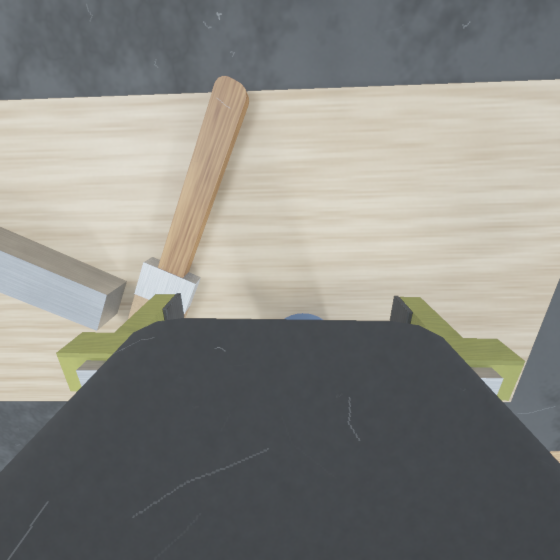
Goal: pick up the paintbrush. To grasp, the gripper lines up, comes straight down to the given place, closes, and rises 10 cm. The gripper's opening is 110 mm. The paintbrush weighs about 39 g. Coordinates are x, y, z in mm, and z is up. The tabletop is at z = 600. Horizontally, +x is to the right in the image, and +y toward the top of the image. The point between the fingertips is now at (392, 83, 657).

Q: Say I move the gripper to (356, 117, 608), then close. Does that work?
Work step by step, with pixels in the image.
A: Open fingertips: (147, 224) and (315, 224)
Their height above the table: 8 mm
Way in: clear.
The fingers overlap it by 4 mm from their tips.
Width at the pads: 33 mm
Once gripped, the pads press on it head-on.
Weight: about 39 g
Center of mass: (177, 259), 27 mm horizontally from the middle of where it's gripped
The pads can hold that.
Answer: Yes.

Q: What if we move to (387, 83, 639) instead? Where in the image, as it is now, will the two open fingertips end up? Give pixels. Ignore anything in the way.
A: (184, 291) and (370, 293)

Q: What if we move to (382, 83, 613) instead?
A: (191, 275) and (353, 276)
